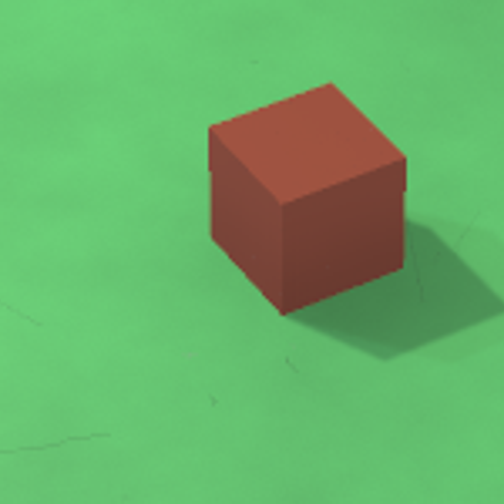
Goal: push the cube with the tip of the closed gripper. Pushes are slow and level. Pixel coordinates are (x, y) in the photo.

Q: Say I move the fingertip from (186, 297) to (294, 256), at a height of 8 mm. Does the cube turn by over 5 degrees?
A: Yes.
